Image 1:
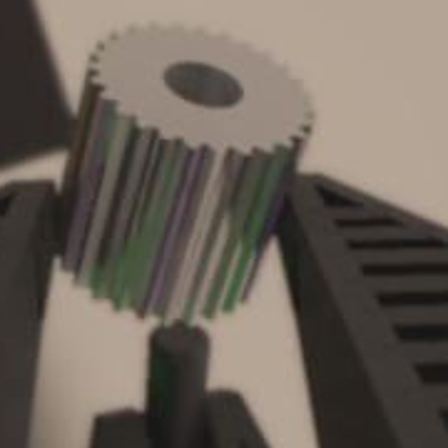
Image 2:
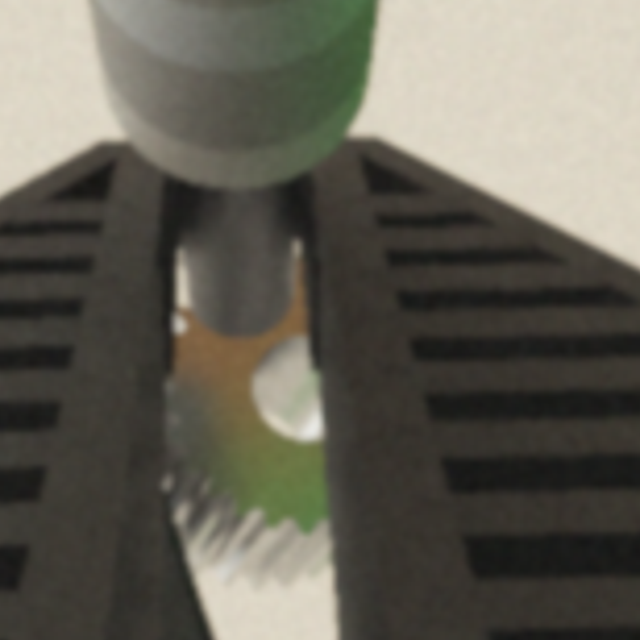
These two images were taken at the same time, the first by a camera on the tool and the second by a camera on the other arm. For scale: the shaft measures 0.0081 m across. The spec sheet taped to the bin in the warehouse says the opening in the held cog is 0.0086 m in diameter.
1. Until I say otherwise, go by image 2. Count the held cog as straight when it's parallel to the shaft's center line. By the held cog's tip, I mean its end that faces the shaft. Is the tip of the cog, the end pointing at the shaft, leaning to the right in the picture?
Yes

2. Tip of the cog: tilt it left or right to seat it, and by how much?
Left by 10°

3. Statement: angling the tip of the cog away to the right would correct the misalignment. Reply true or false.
false

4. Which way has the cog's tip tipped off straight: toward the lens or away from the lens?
Away from the lens, by 3°.

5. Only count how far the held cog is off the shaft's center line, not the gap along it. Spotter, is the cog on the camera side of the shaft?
Yes

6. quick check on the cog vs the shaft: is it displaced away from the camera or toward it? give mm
toward the camera, 3 mm

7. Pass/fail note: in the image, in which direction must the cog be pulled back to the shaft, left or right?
Left
